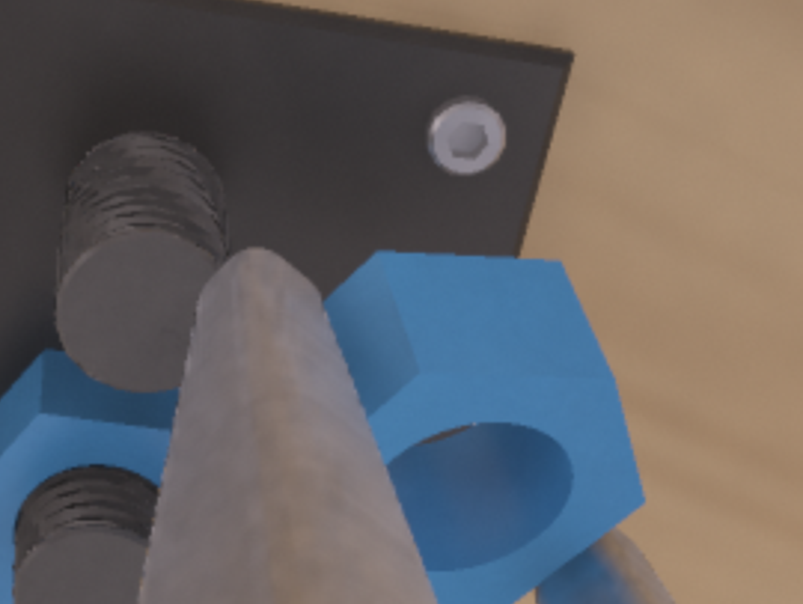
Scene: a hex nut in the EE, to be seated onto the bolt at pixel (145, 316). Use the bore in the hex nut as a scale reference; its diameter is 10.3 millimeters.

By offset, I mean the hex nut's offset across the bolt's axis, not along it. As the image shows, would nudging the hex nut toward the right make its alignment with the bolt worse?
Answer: Yes

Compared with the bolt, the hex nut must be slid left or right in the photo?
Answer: Left

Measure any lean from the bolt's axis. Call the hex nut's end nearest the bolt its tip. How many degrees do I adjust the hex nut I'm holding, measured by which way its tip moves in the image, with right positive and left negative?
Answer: 5°

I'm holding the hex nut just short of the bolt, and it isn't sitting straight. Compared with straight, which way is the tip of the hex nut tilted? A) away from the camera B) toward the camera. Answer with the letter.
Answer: B
